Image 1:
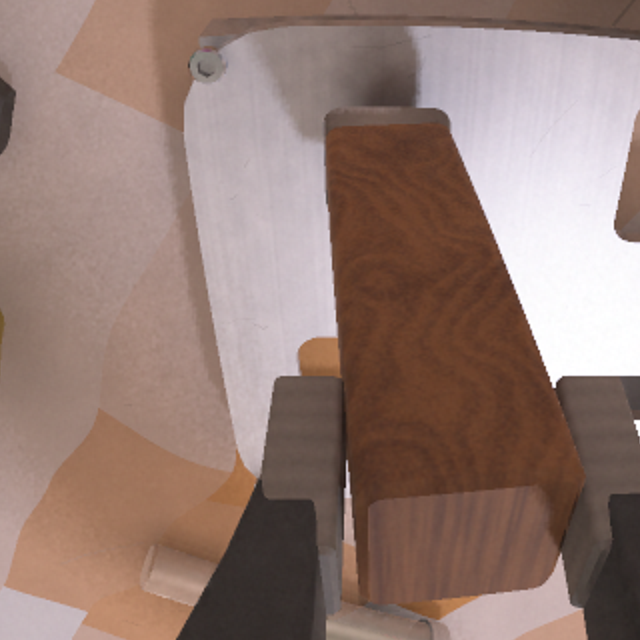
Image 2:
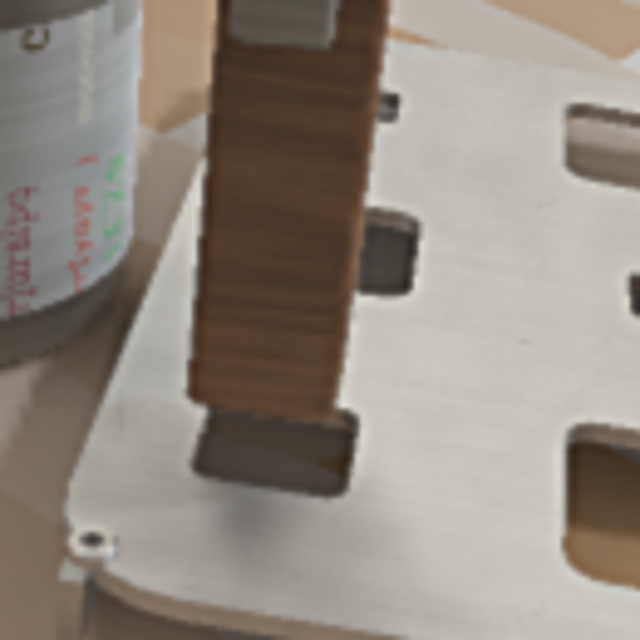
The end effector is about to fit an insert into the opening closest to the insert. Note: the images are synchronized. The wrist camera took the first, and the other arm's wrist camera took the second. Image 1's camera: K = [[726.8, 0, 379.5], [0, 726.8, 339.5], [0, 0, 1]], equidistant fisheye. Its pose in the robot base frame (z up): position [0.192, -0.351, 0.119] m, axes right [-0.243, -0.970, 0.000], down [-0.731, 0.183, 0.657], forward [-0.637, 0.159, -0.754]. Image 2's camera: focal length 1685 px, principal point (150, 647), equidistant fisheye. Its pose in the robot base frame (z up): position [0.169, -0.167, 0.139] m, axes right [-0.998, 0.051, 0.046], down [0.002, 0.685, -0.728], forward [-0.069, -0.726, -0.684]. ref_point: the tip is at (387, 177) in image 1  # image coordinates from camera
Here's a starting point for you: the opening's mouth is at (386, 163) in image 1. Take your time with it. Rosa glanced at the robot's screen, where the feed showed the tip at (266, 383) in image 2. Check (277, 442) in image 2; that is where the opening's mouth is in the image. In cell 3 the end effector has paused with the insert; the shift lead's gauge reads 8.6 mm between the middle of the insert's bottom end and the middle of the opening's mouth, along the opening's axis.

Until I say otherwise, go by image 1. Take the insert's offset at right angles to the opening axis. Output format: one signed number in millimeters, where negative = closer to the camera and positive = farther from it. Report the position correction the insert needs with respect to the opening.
2.1

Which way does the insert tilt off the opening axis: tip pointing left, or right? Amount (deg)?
Left, 5°

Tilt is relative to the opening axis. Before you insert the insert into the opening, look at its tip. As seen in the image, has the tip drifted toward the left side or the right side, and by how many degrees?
The left side, 5 degrees

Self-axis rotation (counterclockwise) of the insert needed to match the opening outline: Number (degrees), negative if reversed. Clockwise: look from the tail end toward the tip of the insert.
0

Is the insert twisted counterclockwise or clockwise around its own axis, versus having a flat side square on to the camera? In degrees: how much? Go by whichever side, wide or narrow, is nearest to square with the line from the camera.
Clockwise, 11°

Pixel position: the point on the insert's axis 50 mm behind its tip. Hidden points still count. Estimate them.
(441, 424)

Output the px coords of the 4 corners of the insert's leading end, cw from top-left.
(330, 130), (444, 125), (439, 221), (334, 226)

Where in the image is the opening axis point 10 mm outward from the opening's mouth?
(387, 194)

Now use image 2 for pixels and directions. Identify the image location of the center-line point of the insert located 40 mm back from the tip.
(299, 78)

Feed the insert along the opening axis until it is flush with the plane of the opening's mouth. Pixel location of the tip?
(260, 439)

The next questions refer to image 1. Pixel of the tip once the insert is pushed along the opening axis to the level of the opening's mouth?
(387, 152)
